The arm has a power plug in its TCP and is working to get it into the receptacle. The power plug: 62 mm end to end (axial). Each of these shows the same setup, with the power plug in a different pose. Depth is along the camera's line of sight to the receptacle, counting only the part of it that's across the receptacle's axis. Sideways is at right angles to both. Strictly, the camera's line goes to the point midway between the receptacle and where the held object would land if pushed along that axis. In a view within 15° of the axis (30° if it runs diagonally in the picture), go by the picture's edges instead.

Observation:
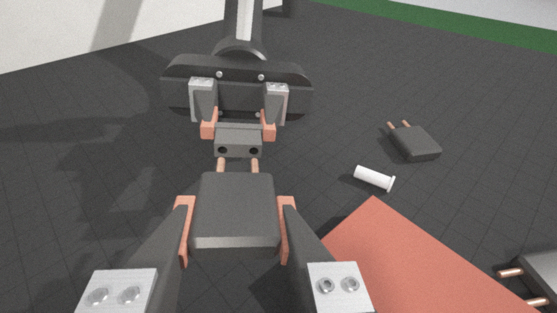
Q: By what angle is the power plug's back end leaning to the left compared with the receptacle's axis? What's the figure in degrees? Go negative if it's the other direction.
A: 0

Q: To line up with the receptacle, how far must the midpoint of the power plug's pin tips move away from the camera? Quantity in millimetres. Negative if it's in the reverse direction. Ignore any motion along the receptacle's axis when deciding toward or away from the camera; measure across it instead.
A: 0.0

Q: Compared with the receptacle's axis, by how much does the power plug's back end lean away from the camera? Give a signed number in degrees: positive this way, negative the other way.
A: 0
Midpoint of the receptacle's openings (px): (238, 150)
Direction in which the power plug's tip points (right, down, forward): [-0.11, -0.59, 0.80]

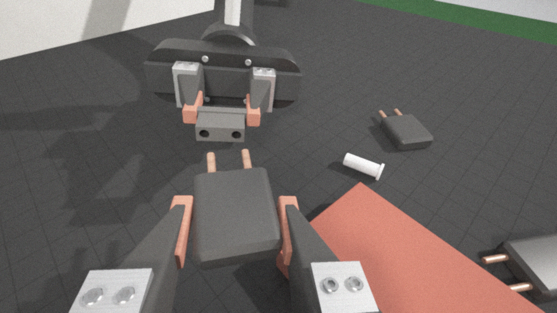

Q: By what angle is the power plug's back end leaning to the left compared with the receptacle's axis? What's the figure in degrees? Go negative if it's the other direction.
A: -8

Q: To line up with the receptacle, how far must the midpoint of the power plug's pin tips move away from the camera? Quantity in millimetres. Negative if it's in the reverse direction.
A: -1.7

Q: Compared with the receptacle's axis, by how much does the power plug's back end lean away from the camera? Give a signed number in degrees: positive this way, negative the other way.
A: +8
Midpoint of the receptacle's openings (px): (220, 134)
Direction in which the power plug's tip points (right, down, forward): [-0.21, -0.71, 0.67]

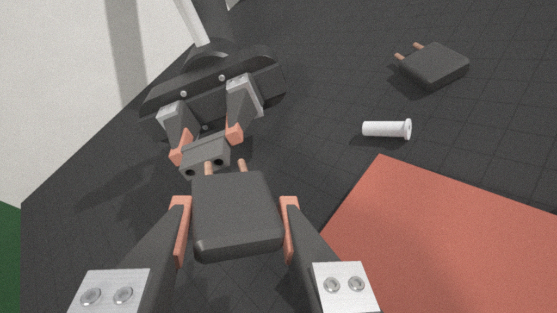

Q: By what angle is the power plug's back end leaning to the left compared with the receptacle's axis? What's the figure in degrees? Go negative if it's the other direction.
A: -8

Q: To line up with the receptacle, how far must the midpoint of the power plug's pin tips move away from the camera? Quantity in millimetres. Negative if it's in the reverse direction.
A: +8.7

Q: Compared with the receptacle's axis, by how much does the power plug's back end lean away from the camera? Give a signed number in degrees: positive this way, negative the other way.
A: -5
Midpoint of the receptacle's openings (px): (204, 167)
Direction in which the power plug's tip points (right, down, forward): [-0.28, -0.55, 0.79]

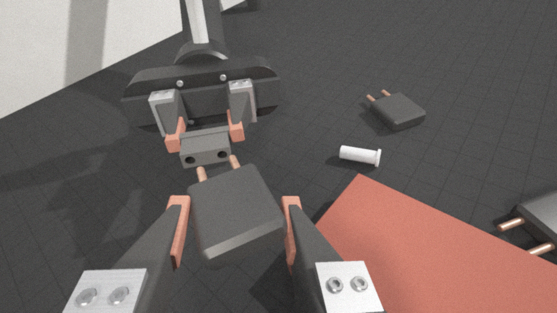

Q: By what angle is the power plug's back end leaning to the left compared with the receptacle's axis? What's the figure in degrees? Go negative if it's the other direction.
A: -10

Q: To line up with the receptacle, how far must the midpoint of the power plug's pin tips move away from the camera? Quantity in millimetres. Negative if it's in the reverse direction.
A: +1.3

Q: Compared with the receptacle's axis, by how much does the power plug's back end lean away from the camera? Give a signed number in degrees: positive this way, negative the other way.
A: -2
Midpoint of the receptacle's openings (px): (206, 157)
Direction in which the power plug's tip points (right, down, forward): [-0.39, -0.53, 0.75]

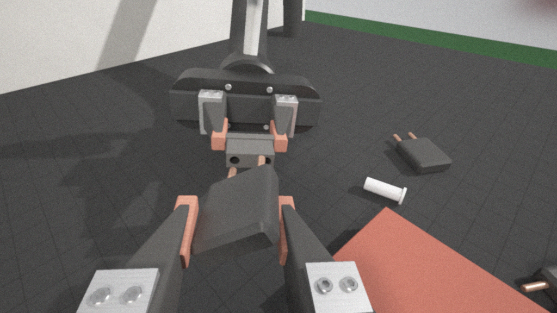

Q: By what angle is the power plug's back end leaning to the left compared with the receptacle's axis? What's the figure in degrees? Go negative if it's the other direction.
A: +6

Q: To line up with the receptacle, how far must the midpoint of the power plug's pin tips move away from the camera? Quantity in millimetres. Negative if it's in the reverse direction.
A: -0.1

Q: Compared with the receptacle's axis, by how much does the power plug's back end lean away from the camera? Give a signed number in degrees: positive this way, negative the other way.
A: -1
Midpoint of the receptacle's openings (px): (250, 161)
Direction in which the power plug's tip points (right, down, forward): [-0.01, -0.52, 0.85]

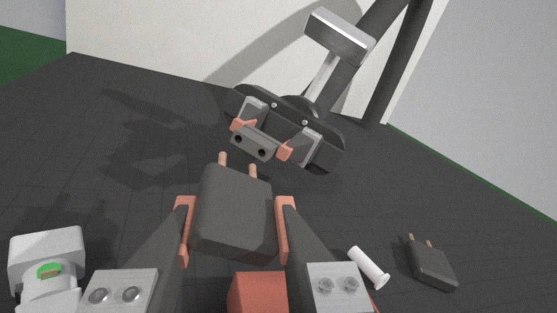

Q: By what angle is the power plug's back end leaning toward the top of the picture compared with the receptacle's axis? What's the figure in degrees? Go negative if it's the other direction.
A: -30

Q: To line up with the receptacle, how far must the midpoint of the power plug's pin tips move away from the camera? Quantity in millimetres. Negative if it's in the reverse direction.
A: +1.2

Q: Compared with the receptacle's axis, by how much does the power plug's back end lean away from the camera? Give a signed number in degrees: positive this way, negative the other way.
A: -8
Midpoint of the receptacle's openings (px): (249, 145)
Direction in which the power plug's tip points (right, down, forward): [-0.11, -0.59, 0.80]

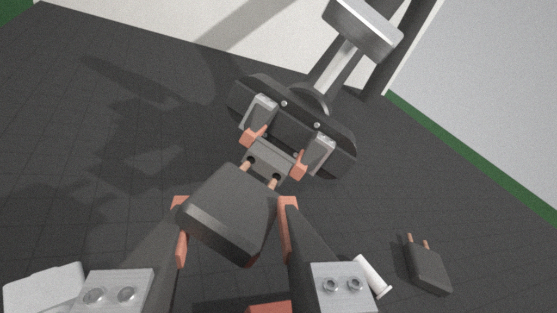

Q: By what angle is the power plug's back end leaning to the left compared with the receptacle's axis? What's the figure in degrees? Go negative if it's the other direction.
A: 0

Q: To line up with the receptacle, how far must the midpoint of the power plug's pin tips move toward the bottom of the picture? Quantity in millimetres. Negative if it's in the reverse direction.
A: 0.0

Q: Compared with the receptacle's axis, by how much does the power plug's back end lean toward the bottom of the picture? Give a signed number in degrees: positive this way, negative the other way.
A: 0
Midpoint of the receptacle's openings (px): (263, 168)
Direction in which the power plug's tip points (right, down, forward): [0.23, -0.37, 0.90]
